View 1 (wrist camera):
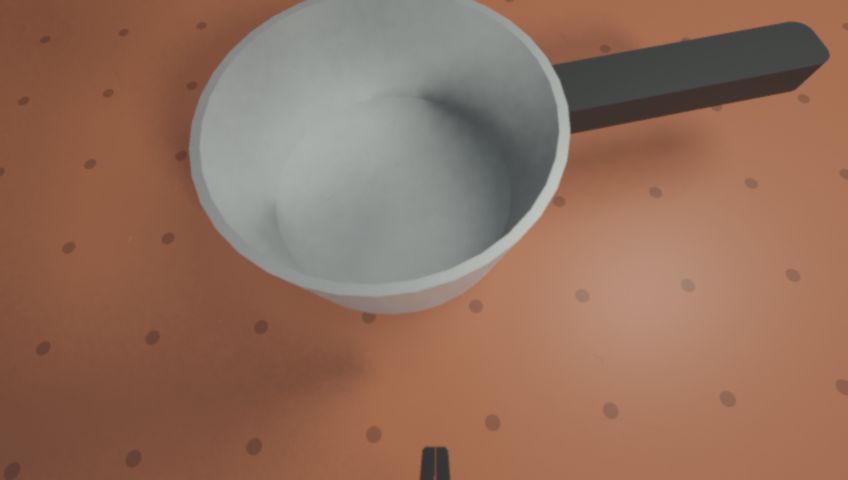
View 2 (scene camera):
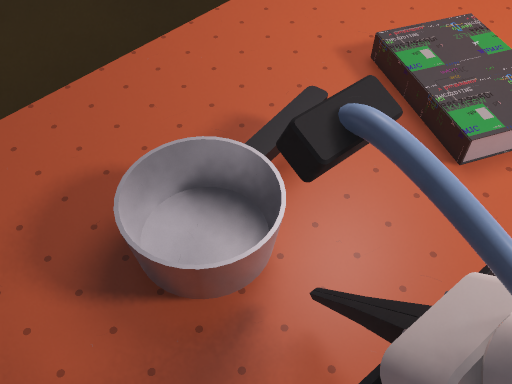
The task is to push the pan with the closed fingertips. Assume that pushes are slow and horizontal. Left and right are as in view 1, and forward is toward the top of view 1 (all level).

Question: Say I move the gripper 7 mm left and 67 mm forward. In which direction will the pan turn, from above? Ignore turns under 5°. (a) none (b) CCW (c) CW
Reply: a

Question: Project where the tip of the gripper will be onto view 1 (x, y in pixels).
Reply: (414, 242)

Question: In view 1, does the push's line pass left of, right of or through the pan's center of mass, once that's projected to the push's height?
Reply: Through it
